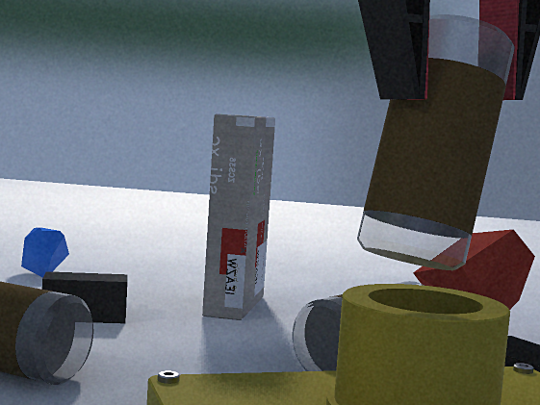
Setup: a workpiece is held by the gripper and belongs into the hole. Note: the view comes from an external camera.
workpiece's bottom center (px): (408, 259)
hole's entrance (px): (425, 300)
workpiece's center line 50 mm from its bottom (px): (452, 71)
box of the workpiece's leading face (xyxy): [362, 247, 455, 270]
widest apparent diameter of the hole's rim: 115 px
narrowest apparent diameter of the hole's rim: 23 px
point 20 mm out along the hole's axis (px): (432, 225)
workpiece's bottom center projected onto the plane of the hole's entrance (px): (404, 306)
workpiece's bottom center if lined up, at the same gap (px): (429, 255)

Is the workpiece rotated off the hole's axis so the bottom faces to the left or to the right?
left

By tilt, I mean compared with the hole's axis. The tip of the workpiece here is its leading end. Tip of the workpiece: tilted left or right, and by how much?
Left by 7.7°

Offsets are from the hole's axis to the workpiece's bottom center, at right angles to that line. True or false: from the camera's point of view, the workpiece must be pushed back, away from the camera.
True

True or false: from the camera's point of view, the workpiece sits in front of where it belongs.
True

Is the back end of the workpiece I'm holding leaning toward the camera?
No.

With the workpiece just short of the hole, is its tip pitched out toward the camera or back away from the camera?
Out toward the camera
